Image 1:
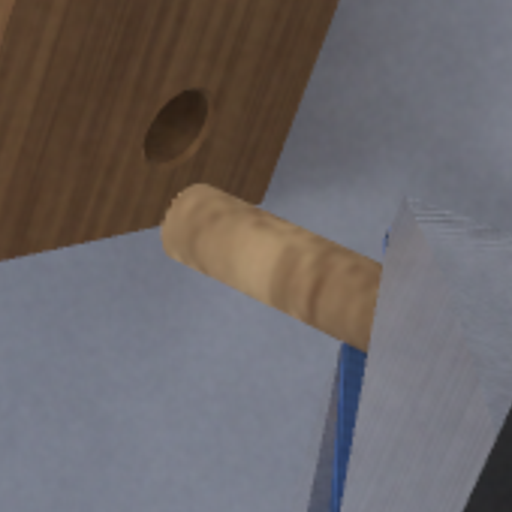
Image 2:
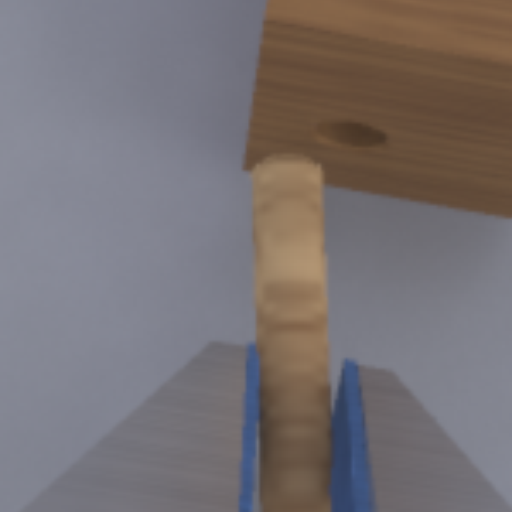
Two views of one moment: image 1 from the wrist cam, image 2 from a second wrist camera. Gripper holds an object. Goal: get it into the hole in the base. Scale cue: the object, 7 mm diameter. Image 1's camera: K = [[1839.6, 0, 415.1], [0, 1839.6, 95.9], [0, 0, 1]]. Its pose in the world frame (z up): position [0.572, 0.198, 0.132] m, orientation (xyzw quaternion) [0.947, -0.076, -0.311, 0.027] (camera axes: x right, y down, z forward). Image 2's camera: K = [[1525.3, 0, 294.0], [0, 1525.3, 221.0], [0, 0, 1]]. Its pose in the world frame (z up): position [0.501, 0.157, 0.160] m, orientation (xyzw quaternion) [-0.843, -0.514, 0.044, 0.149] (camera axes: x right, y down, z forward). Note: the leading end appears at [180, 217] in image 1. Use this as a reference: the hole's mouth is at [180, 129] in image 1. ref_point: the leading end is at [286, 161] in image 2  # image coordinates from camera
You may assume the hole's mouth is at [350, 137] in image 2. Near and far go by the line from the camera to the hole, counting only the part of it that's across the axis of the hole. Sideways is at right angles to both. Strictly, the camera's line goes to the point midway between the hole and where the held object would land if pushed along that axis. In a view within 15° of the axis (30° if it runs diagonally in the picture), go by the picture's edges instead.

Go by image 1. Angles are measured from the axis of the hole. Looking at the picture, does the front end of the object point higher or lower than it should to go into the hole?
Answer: lower

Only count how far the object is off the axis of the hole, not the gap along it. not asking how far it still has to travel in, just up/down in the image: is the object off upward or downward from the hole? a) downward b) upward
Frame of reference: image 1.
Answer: a

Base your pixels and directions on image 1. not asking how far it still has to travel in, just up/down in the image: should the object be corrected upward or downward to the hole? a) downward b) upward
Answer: b
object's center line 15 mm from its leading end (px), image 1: [316, 281]
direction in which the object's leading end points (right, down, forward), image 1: [-0.80, -0.31, 0.51]
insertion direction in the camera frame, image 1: [-0.73, -0.50, 0.47]
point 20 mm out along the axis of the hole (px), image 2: [319, 326]
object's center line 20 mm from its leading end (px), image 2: [292, 360]
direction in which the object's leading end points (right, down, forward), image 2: [-0.03, -0.96, 0.27]
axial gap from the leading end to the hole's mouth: 4.4 mm
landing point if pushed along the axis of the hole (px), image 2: [293, 121]
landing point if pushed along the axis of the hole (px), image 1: [146, 190]
